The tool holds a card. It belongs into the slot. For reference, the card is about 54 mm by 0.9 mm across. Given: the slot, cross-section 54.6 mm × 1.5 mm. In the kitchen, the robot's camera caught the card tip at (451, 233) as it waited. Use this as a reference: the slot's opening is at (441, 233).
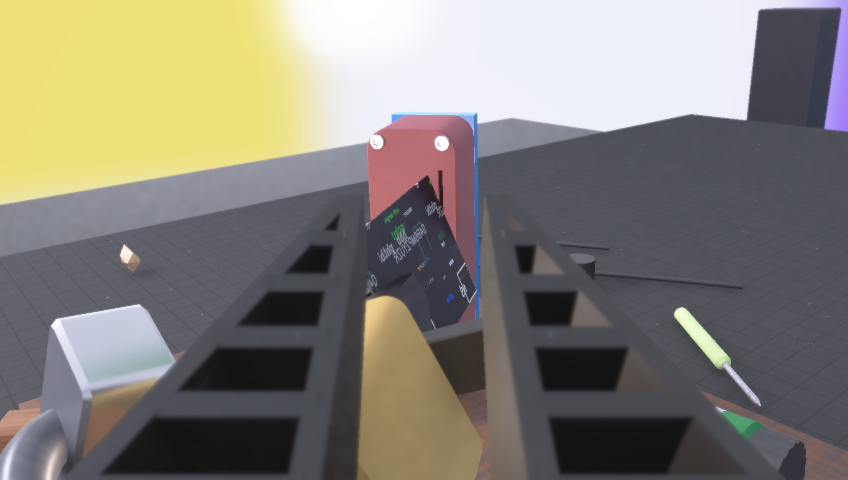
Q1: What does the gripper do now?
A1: Roll the card 22 degrees clockwise, as seen from its back end. Shift the card 4 mm to the left. Then push it straight in.
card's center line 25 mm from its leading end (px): (435, 253)
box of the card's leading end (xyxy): [427, 177, 475, 288]
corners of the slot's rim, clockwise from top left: (438, 172), (442, 172), (445, 291), (441, 291)
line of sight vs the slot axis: 23 degrees
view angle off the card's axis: 23 degrees
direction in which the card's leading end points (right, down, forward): [0.29, -0.31, 0.91]
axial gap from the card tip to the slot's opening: 0 mm
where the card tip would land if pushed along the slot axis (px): (452, 233)
